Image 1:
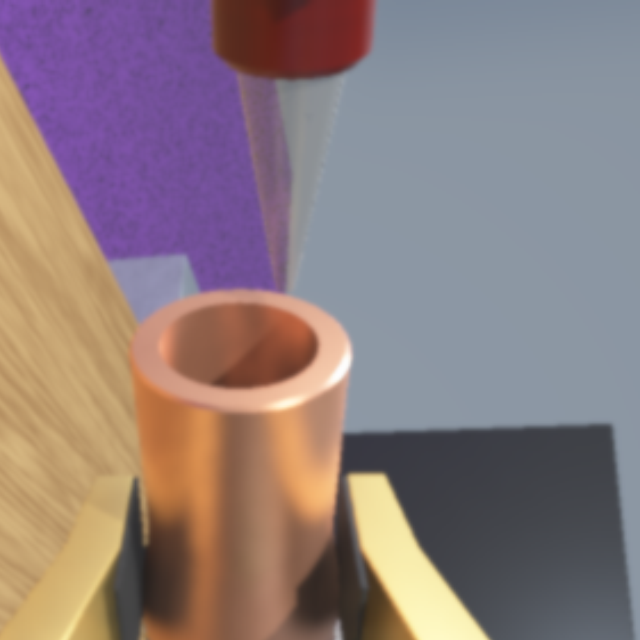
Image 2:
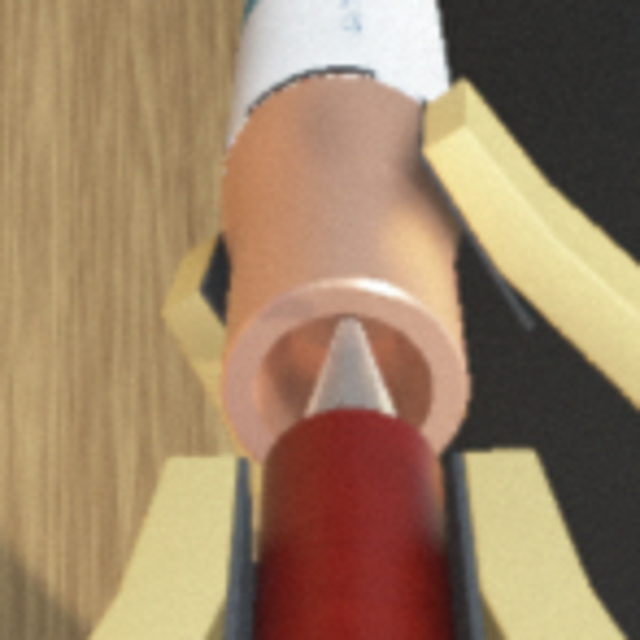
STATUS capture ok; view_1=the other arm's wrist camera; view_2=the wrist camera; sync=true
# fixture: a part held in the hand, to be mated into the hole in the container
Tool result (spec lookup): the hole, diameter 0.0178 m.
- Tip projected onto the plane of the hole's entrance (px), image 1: (284, 309)
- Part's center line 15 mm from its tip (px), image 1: (288, 153)
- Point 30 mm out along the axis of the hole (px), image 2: (346, 580)
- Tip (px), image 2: (349, 328)
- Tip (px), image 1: (285, 287)

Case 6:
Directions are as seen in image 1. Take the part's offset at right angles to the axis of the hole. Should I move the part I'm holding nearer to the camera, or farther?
I should move it nearer.

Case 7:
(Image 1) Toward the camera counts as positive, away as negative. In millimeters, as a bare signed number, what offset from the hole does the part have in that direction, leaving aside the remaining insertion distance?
-7.3
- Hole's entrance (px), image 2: (344, 393)

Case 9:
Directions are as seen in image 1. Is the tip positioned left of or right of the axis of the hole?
Right

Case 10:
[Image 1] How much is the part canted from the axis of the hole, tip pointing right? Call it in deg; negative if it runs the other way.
1
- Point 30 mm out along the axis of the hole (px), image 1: (238, 36)
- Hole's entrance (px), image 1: (239, 342)
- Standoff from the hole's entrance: 2.8 mm
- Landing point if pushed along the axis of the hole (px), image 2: (348, 313)
